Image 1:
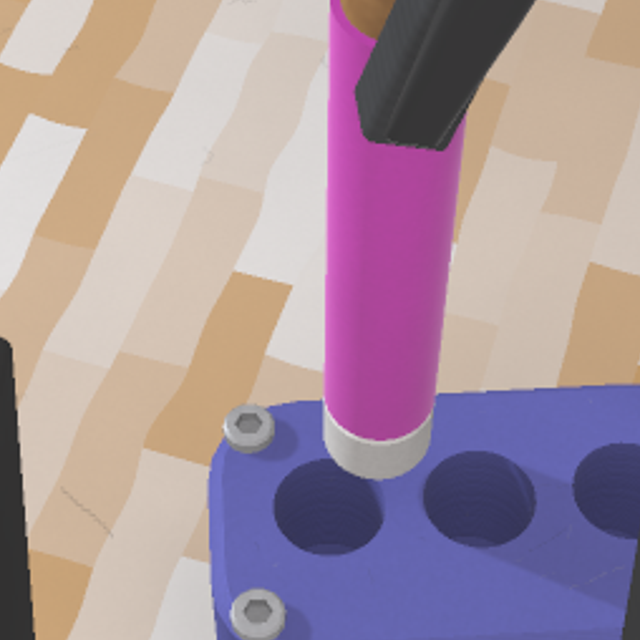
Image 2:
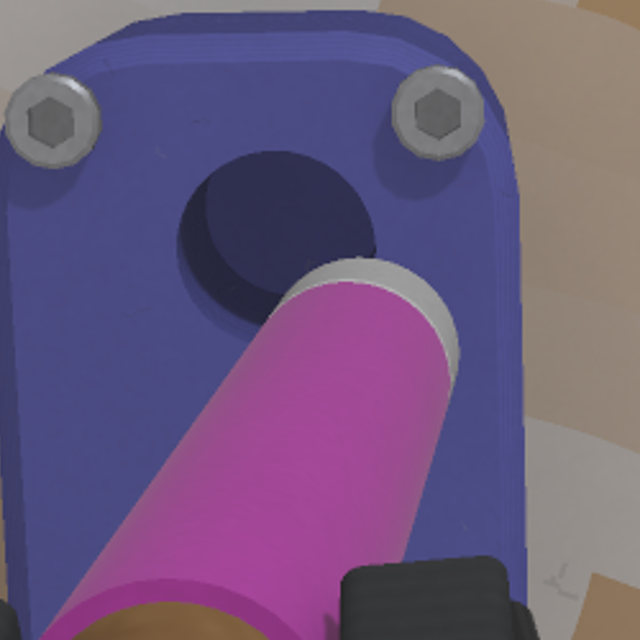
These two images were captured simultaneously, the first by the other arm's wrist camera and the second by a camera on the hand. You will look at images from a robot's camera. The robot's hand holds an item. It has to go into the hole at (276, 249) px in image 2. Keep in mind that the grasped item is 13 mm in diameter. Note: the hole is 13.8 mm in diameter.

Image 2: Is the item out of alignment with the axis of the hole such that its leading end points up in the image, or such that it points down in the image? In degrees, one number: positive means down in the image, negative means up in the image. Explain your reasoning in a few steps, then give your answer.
Leading end at [364, 350]
50 mm back along its center line: [266, 551]
If it were straight, that would be at [327, 544]
The difference has a component of 5.9 px down in the image
At about 19.79 px/mm, that's 5.9 / 19.79 = 0.3 mm
Its back end leans asin(0.3 / 50) = 0° that way
Answer: 0
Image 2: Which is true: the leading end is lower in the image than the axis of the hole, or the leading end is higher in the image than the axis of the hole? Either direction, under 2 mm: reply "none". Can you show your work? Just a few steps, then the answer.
Leading end at [364, 350], hole at [276, 249]
Gap along the axis ≈ 5.7 mm
Pushed straight in, it lands at [367, 334]
Its miss has a component of 85.6 px down in the image
Scale that way ≈ 14.17 px/mm
Offset = 85.6 / 14.17 = 6.0 mm
Answer: Lower
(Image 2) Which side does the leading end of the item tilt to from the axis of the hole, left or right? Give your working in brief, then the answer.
Leading end at [364, 350]
50 mm back along its center line: [266, 551]
If it were straight, that would be at [327, 544]
The difference has a component of 61.9 px left
At about 20.52 px/mm, that's 61.9 / 20.52 = 3.0 mm
Its back end leans asin(3.0 / 50) = 3° that way, so its leading end points right
Answer: Right
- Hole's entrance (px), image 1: [329, 506]
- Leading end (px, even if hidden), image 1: [376, 436]
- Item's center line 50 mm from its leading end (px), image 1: [392, 186]
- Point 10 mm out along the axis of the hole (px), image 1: [329, 462]
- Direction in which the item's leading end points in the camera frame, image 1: [0.01, 0.56, 0.83]
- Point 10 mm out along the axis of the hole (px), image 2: [265, 272]
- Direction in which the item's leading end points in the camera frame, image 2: [0.02, -0.19, 0.98]
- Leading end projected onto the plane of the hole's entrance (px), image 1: [375, 461]
